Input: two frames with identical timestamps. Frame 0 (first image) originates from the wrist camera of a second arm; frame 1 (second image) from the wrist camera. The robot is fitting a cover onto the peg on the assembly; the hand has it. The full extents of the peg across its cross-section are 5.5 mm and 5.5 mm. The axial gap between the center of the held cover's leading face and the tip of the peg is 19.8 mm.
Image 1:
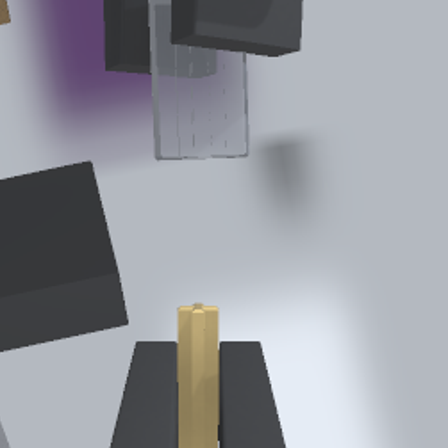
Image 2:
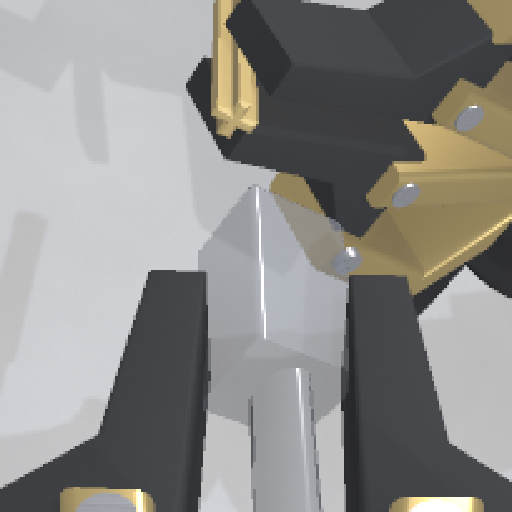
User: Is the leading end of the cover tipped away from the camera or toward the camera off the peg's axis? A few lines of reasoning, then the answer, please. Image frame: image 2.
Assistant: If it were straight, the cover would be seen about 40° from end-on
It's seen about 43° from end-on
Its tail end leans 43 - 40 = 3° away from the camera, so its leading end points toward the camera
=> toward

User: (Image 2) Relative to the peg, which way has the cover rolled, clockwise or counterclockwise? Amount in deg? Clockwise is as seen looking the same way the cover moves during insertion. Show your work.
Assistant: Across its leading end, its midline runs from [223, 218] to [314, 257]
Matched to the peg, that would run from [222, 218] to [315, 256]
So it's rolled about 1° clockwise
=> clockwise, 1°

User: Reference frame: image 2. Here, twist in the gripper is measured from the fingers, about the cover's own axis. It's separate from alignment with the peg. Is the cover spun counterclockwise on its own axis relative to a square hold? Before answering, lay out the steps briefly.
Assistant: Across its leading end, its midline runs from [223, 218] to [314, 257]
Square in the fingers, that would run from [216, 239] to [323, 236]
So it's rolled about 32° clockwise
=> no

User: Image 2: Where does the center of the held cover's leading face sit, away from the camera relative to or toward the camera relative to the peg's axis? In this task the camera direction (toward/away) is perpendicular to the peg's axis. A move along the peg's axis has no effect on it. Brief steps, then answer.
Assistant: Image 2: leading end at [269, 238], peg at [234, 121]
Image 1: leading end at [202, 157], peg at [198, 305]
Let g be the gap along the axis, d the offset away from image 2's camera, and s the offset to the right in image 2
s ≈ 3.6 mm
In image 2 it looks 12.2 mm out along the axis: 0.56 g + 0.83 d - 0.02 s = 12.2
In image 1 it looks 18.7 mm out along the axis: 0.98 g - 0.1 d - 0.16 s = 18.7
Solving: g = 19.8 mm, d = 1.4 mm
=> away

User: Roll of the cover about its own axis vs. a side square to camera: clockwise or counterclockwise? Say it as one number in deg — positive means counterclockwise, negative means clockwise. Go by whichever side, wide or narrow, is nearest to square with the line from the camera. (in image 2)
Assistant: -35
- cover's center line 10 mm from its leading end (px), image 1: [200, 78]
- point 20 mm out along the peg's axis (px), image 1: [198, 155]
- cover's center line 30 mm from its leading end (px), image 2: [284, 477]
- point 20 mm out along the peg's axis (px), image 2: [234, 229]
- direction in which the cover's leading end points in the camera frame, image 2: [-0.04, -0.70, 0.71]
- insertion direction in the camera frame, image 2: [-0.03, -0.67, 0.75]
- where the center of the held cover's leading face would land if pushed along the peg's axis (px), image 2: [265, 130]
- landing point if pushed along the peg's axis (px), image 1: [202, 311]

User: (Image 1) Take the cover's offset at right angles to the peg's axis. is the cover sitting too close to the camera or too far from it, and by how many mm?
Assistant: too close to the camera, 3.9 mm
